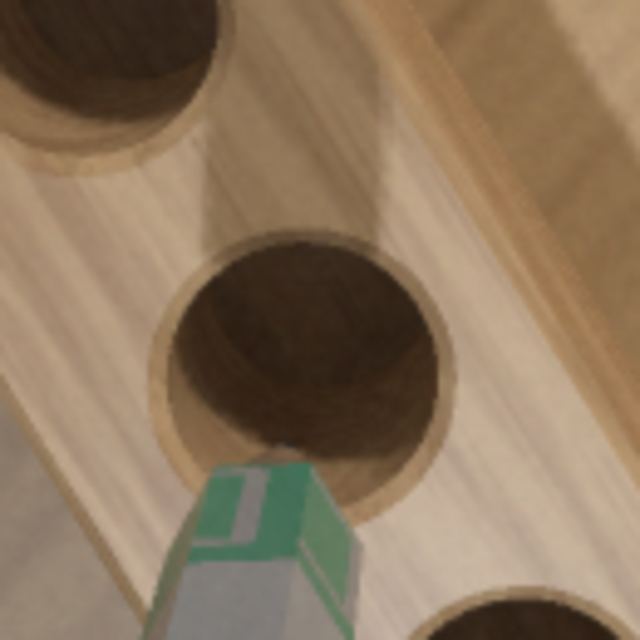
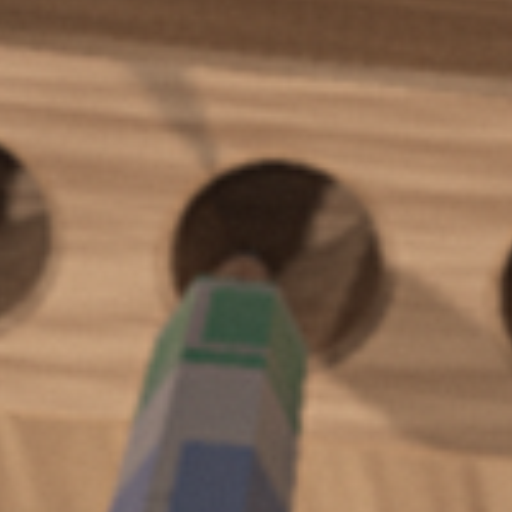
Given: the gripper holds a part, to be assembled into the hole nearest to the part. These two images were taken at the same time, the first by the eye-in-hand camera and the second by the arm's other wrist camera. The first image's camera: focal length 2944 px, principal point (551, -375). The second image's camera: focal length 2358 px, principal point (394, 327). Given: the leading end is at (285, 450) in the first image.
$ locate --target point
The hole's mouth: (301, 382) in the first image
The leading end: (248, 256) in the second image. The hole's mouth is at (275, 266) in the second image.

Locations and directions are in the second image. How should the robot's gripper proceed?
It's lined up and straight, so push it straight in.
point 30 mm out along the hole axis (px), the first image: (273, 531)
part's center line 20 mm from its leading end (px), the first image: (264, 554)
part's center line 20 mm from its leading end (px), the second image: (231, 346)
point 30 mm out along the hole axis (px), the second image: (254, 408)
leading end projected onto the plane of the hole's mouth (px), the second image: (251, 237)
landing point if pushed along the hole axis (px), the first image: (289, 429)
